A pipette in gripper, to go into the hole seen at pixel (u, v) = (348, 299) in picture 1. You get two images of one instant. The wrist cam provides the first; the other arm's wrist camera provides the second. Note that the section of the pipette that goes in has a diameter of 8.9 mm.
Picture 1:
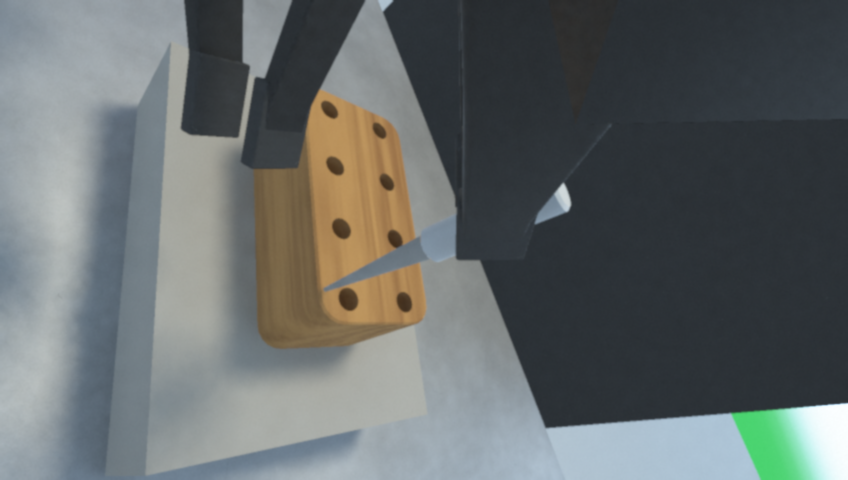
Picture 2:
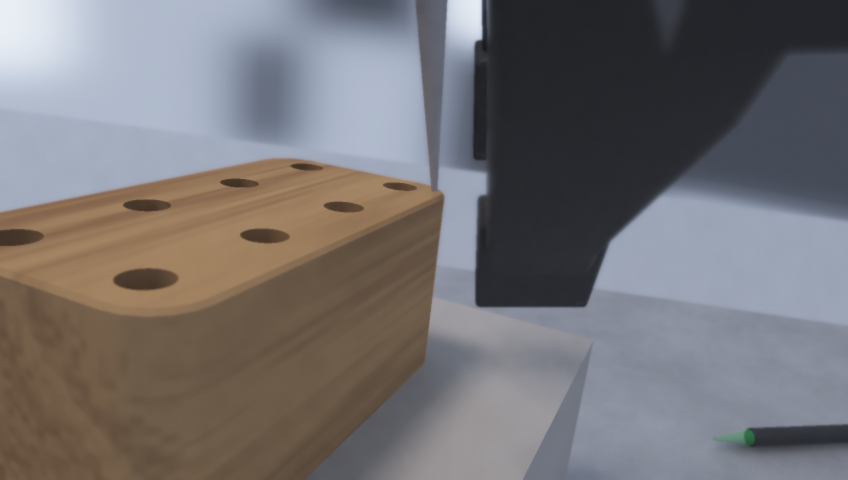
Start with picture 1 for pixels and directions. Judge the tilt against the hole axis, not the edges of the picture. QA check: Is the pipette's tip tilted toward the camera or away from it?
The tip is tilted 7.4° toward the camera.

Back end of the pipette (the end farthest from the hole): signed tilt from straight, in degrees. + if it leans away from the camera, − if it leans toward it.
7.4°

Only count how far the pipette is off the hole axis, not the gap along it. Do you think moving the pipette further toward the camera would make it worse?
Yes

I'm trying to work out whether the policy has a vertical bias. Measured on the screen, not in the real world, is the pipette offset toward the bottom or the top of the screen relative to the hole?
Top

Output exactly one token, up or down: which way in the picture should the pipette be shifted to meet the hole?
down
